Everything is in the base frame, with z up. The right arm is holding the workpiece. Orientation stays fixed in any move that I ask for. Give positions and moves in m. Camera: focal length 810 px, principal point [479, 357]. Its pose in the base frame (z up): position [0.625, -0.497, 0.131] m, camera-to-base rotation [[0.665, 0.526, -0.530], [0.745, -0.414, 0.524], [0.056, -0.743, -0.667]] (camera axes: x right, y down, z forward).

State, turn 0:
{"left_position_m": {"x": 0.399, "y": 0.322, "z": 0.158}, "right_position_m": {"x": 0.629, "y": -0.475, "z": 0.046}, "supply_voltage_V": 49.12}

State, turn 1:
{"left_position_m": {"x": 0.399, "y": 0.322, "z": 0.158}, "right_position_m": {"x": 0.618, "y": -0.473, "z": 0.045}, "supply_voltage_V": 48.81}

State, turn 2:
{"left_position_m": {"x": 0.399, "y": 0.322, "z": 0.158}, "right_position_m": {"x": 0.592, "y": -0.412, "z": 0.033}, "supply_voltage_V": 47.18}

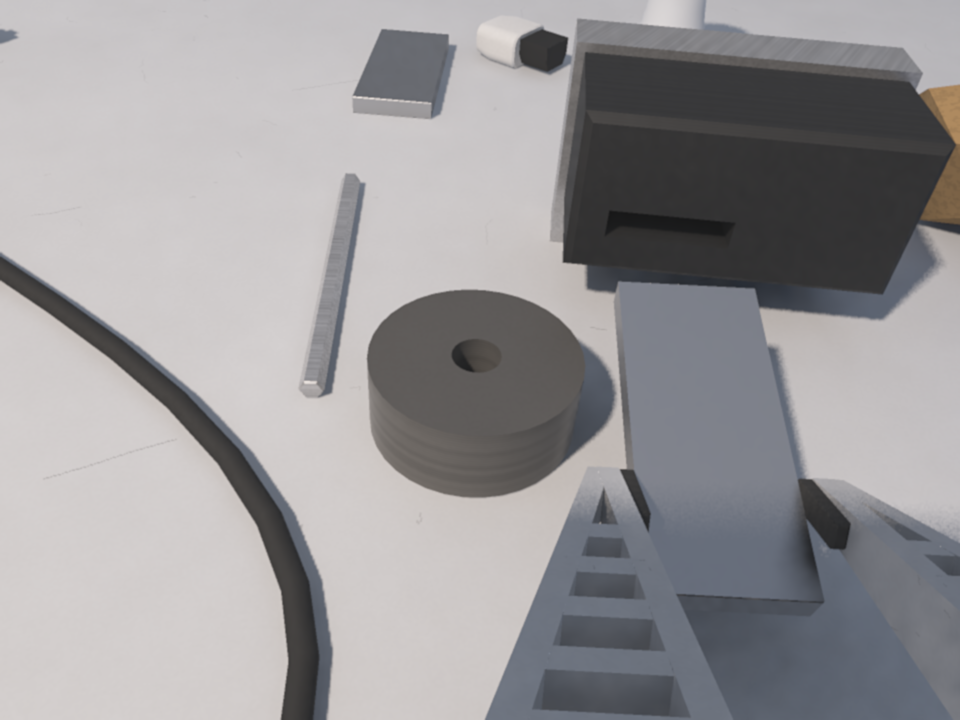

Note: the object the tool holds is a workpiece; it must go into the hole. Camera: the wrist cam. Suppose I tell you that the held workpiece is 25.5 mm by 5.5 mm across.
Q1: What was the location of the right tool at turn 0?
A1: {"x": 0.629, "y": -0.475, "z": 0.046}

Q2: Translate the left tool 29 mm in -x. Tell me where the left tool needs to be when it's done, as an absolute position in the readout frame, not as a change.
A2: {"x": 0.370, "y": 0.322, "z": 0.158}

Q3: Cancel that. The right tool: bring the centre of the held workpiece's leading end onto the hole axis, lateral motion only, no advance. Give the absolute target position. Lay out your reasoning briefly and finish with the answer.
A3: Now at {"x": 0.592, "y": -0.412, "z": 0.033}
Move by {"x": 0.000, "y": 0.000, "z": -0.001}
x: 0.592 + 0.000 = 0.592
y: -0.412 + 0.000 = -0.412
z: 0.033 - 0.001 = 0.032
Answer: {"x": 0.592, "y": -0.412, "z": 0.032}
